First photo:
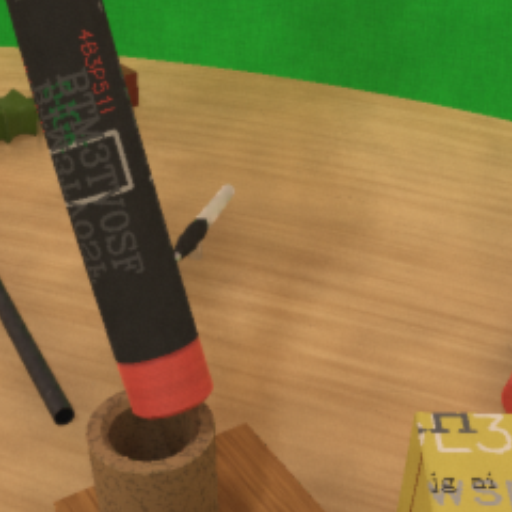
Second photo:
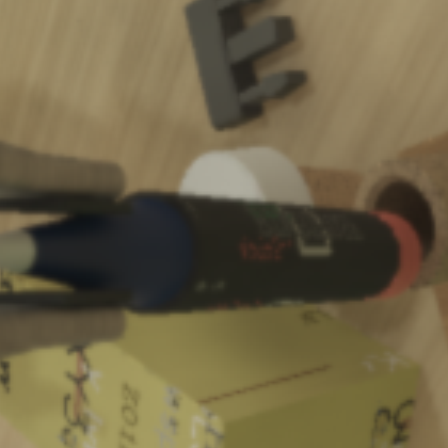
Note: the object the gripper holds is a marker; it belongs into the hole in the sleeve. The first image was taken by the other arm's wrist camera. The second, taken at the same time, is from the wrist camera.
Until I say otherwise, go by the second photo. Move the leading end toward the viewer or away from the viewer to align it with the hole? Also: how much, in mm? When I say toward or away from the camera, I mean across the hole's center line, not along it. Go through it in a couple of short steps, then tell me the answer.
The second photo: leading end at (382, 255), hole at (397, 225)
The first photo: leading end at (174, 401), hole at (150, 425)
Let g be the gap along the axis, d the offset away from the second photo's camera, and s the offset downward in the second photo
s ≈ 5.7 mm
In the second photo it looks 4.4 mm out along the axis: 0.71 g + 0.7 d - 0.01 s = 4.4
In the first photo it looks 4.6 mm out along the axis: 0.74 g - 0.65 d + 0.2 s = 4.6
Solving: g = 5.4 mm, d = 0.9 mm
So: 0.9 mm toward

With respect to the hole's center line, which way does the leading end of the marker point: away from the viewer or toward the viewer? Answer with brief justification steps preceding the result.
If it were straight, the marker would be seen about 46° from end-on
It's seen about 22° from end-on
Its tail end leans 46 - 22 = 24° toward the viewer, so its leading end points away from the viewer
So: away

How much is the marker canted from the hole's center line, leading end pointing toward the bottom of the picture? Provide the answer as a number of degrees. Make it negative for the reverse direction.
+5
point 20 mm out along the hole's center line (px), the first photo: (142, 353)
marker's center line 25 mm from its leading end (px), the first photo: (139, 292)
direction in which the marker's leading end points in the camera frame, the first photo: [0.24, 0.88, 0.41]
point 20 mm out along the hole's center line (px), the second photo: (329, 238)
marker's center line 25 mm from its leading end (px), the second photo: (334, 255)
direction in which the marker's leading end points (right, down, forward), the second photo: [0.45, 0.00, 0.89]
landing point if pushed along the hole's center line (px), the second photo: (400, 252)
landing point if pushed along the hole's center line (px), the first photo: (175, 420)
